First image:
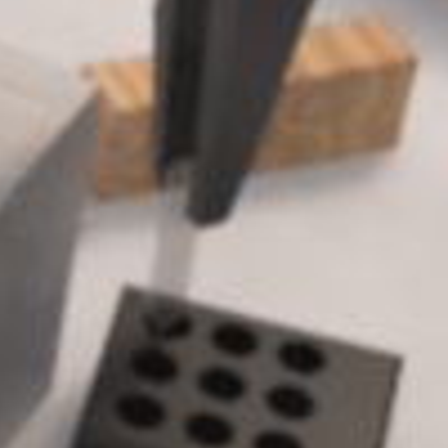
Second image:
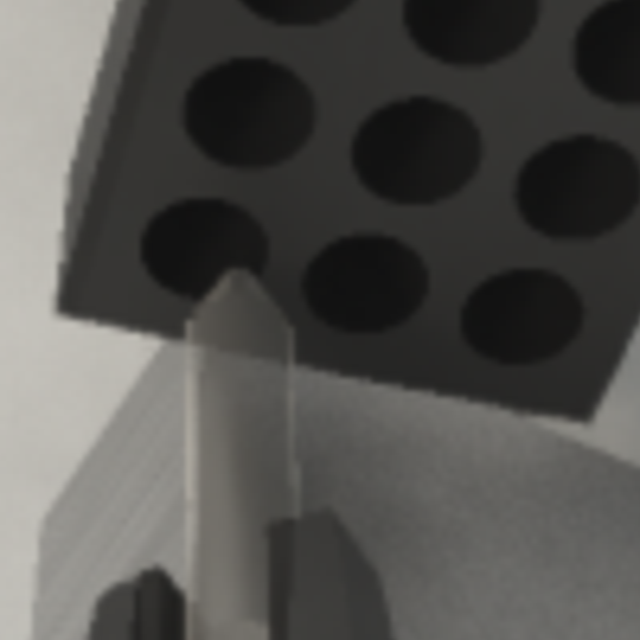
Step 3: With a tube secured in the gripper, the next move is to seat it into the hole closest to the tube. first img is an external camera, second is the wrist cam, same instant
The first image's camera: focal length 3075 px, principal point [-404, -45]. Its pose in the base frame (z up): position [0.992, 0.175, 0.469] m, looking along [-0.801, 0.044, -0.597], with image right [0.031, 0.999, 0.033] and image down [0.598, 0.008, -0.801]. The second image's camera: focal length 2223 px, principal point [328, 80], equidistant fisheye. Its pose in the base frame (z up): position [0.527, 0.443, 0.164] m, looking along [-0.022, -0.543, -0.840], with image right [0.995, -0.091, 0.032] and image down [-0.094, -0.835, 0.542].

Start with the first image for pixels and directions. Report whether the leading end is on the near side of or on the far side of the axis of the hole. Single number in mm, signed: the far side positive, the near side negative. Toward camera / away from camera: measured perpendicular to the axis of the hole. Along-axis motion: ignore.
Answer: -3.2
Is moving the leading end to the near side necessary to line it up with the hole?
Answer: No
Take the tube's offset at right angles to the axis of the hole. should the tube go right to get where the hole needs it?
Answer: yes
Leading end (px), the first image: [160, 327]
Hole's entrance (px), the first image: [168, 322]
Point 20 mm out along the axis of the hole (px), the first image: [182, 253]
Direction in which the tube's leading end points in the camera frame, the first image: [-0.03, 0.80, 0.60]
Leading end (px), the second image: [238, 277]
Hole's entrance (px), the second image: [204, 249]
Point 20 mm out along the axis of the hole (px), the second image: [201, 403]
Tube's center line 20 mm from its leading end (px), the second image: [240, 433]
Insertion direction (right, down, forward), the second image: [-0.03, -0.54, 0.84]
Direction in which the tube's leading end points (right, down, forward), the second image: [-0.04, -0.54, 0.84]
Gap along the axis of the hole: 1.1 mm
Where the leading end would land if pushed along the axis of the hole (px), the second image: [238, 269]
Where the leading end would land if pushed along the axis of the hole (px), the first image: [159, 330]
